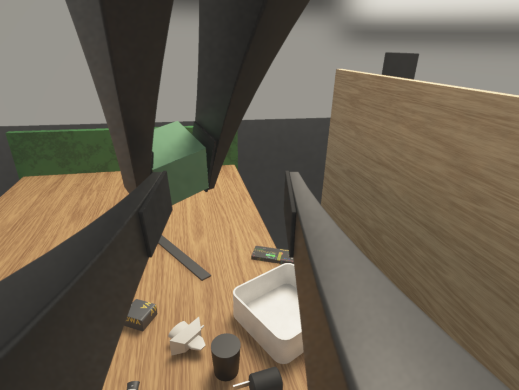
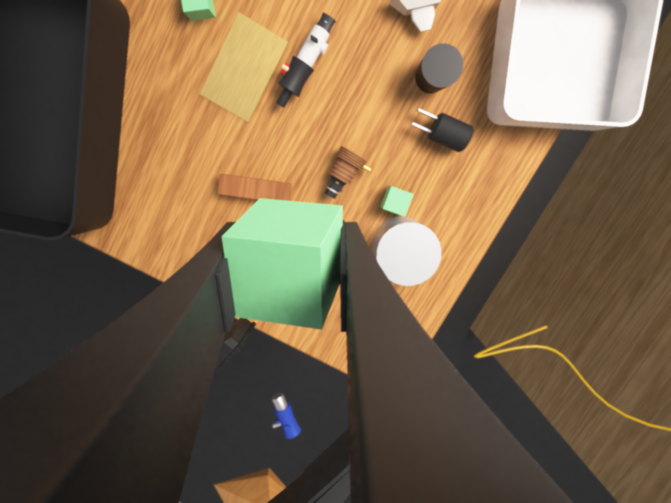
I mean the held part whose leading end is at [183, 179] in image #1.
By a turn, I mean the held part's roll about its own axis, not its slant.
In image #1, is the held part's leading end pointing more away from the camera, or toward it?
Toward
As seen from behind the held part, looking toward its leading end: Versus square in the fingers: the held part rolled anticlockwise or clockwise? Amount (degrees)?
Clockwise, 13°
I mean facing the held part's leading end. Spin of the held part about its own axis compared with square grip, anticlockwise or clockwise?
Anticlockwise
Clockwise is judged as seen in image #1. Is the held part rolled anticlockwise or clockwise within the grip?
Anticlockwise
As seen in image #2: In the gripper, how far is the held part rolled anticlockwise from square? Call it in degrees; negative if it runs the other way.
-13
